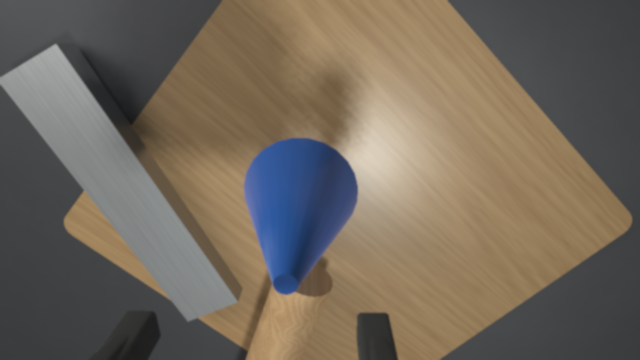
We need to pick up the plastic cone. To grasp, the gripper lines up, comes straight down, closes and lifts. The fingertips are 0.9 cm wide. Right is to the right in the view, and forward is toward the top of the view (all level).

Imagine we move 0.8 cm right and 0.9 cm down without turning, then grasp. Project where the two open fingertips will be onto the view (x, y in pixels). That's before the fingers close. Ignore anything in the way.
(193, 304) and (378, 305)

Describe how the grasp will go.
The fingers miss it, and close on air.

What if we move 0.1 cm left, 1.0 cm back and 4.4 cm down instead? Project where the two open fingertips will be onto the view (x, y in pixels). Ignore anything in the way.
(202, 267) and (346, 268)

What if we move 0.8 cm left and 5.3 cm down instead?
(191, 238) and (331, 239)
